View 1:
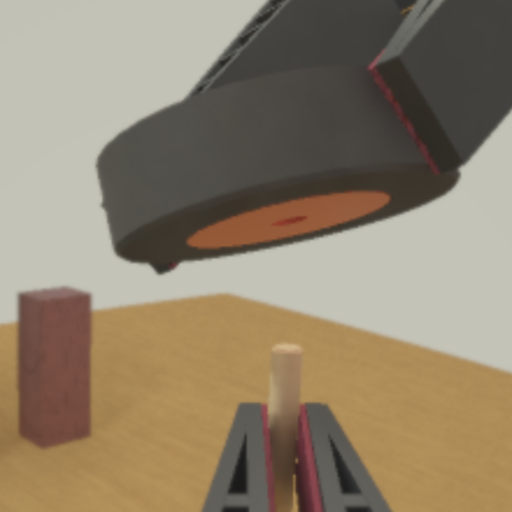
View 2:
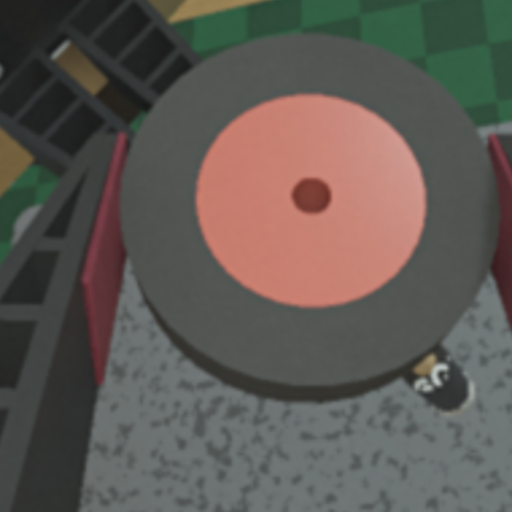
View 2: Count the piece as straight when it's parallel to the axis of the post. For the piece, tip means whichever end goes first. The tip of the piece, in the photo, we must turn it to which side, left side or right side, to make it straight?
right
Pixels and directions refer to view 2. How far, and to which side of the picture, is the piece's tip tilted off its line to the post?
21° to the left
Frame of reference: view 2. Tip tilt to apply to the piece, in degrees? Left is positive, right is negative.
-21°
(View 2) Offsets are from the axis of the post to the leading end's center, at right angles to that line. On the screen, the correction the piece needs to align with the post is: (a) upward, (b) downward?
(b) downward
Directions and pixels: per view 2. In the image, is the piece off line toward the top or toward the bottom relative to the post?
Toward the top
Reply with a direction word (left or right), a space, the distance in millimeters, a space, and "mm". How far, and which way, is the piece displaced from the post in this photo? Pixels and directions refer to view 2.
left 4.3 mm
